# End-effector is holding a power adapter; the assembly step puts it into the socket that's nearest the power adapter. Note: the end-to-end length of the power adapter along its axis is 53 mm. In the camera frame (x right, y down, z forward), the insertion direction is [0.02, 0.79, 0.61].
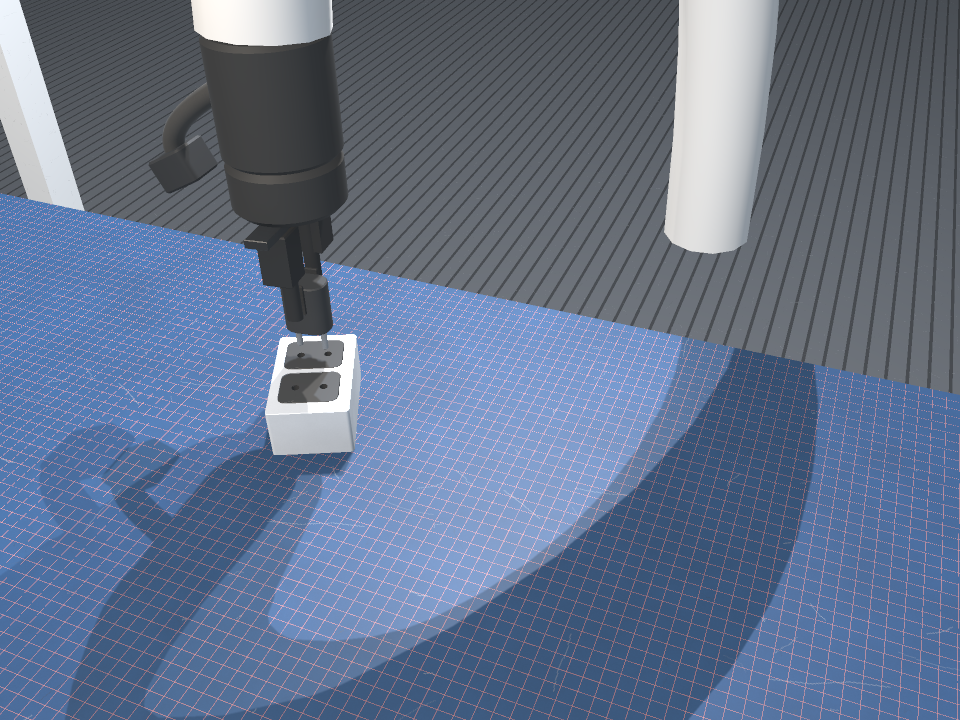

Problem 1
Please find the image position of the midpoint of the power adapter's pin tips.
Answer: (313, 346)

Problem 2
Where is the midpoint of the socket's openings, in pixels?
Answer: (314, 354)

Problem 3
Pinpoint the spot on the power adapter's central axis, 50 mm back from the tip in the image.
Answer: (303, 284)

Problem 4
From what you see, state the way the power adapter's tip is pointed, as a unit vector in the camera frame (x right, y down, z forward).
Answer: [0.02, 0.82, 0.57]

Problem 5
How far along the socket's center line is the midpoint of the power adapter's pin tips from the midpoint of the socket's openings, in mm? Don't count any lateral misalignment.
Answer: 8.8 mm

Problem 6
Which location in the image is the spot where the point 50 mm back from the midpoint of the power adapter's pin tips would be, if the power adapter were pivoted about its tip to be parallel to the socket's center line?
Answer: (303, 286)

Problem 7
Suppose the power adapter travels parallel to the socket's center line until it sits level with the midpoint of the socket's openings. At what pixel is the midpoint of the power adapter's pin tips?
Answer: (314, 356)

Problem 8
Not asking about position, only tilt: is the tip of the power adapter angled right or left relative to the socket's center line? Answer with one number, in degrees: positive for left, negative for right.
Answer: 1

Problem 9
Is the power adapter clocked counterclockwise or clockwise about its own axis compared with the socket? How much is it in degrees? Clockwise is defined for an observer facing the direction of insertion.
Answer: clockwise, 18°

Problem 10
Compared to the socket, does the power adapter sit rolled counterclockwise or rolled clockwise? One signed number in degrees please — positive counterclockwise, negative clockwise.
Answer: -18

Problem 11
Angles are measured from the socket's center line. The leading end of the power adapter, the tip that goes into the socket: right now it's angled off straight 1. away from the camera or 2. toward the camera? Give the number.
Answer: 2

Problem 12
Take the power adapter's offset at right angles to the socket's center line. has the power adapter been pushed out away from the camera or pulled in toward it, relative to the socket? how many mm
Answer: pulled in toward the camera, 2.1 mm

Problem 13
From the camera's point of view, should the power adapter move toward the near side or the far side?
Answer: Toward the far side.
